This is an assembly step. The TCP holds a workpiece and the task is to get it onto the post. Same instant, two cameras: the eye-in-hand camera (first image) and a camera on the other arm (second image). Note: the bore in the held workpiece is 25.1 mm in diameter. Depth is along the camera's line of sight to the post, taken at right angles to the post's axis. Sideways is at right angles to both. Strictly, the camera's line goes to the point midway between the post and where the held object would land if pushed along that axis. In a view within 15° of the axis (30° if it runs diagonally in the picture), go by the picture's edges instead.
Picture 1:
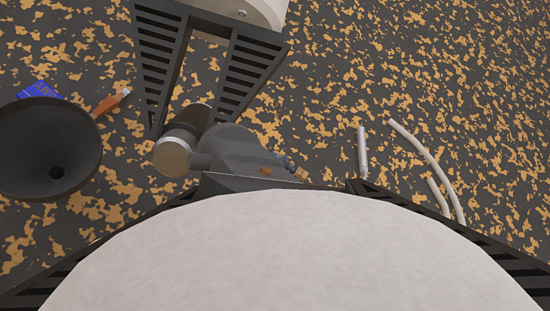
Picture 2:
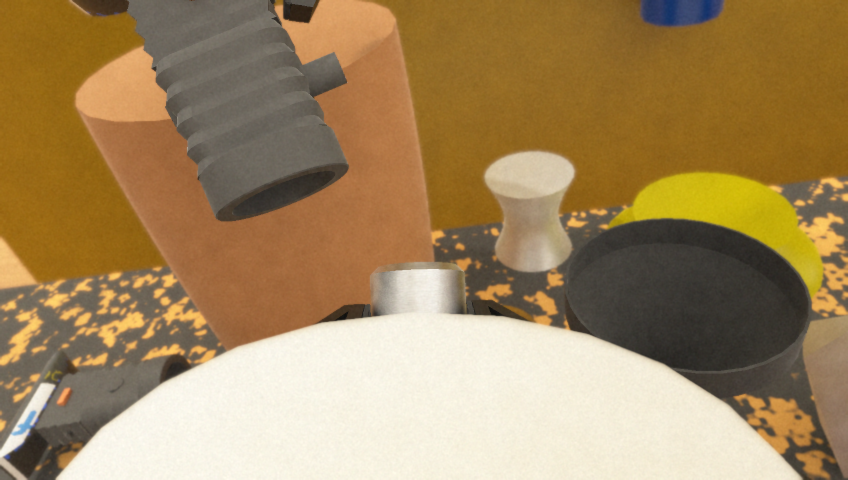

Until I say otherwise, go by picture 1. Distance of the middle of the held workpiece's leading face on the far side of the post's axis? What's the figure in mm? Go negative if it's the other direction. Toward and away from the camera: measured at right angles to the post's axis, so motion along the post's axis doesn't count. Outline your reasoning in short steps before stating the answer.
Picture 1: leading end at [227, 153], post at [171, 158]
Picture 2: leading end at [285, 193], post at [417, 266]
Let g be the gap along the axis, d the offset away from picture 1's camera, and s the offset to the right in picture 1
s ≈ 24.0 mm
In picture 1 it looks -18.5 mm out along the axis: 0.43 g + 0.89 d - 0.12 s = -18.5
In picture 2 it looks 17.9 mm out along the axis: 0.99 g - 0.1 d - 0.03 s = 17.9
Solving: g = 16.2 mm, d = -25.4 mm
=> -25.4

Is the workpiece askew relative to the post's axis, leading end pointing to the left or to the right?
left

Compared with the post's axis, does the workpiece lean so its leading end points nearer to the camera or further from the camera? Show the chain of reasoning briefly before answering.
Leading end at [227, 153]
30 mm back along its center line: [246, 173]
If it were straight, that would be at [218, 176]
The difference has a component of 13.9 px nearer to the camera
At about 2.13 px/mm, that's 13.9 / 2.13 = 6.5 mm
Its tail end leans asin(6.5 / 30) = 13° that way, so its leading end points further from the camera
=> further

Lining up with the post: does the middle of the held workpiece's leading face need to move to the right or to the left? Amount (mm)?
left, 24.0 mm
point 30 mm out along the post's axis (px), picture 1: [154, 180]
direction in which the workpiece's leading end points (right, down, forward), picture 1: [-0.39, -0.30, 0.87]
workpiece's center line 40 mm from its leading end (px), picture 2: [217, 37]
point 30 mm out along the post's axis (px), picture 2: [413, 155]
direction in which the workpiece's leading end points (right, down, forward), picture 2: [0.40, 0.92, -0.02]
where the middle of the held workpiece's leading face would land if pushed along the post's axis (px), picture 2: [284, 262]
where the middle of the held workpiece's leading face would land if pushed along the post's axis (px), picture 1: [230, 143]
